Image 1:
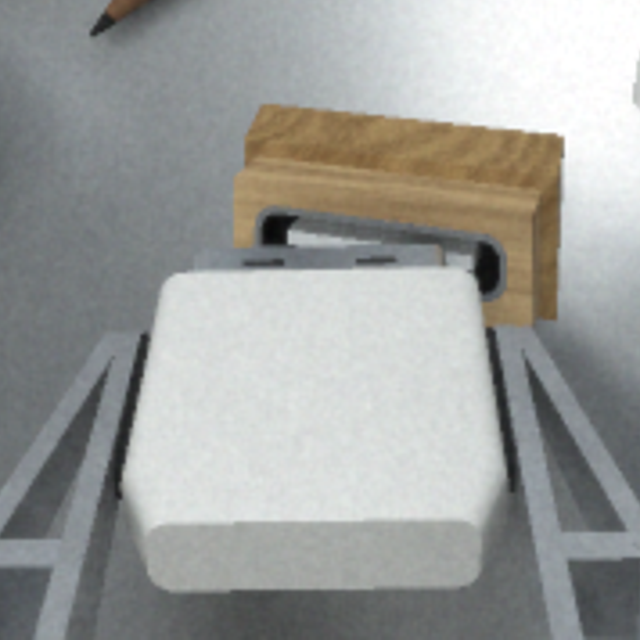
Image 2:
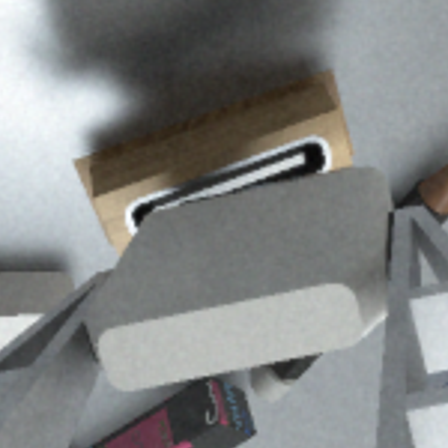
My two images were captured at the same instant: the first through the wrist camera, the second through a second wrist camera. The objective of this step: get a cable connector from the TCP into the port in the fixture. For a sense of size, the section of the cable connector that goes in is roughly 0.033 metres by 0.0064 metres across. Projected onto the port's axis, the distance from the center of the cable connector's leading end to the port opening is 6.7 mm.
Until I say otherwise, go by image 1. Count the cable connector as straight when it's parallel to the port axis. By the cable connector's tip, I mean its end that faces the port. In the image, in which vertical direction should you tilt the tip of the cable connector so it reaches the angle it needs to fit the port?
Down
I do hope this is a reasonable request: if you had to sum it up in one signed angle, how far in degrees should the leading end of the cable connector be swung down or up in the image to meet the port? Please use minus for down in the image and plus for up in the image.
-17°
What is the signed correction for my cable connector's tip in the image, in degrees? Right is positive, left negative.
16°
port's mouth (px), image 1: (376, 252)
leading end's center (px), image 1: (320, 264)
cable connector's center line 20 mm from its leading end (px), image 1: (317, 386)
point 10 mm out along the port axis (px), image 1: (355, 283)
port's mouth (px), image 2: (231, 187)
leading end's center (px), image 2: (273, 200)
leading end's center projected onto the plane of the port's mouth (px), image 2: (264, 177)
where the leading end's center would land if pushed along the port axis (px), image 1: (336, 244)
